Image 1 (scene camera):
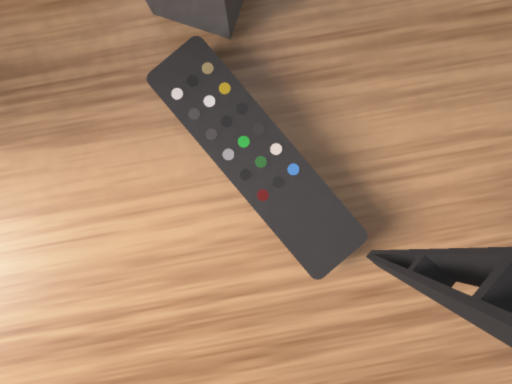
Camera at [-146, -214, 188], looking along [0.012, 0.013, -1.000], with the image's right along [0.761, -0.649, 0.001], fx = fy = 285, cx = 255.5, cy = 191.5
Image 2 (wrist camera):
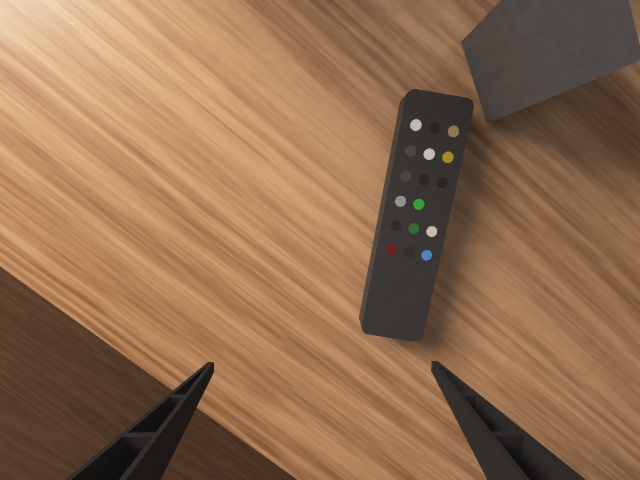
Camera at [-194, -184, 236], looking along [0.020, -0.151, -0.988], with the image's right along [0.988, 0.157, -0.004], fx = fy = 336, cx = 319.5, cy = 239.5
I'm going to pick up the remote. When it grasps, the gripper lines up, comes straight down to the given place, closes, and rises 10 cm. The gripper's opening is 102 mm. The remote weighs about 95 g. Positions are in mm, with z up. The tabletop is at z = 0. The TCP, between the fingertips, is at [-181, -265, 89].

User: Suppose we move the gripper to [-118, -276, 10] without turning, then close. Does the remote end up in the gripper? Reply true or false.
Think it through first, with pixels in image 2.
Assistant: Open fingertips: [335, 336] and [479, 335]
Their height above the table: 10 mm
Way in: clear.
The fingers overlap it by 7 mm from their tips.
They only catch its edge, so the first finger pushes it aside.
Answer: false
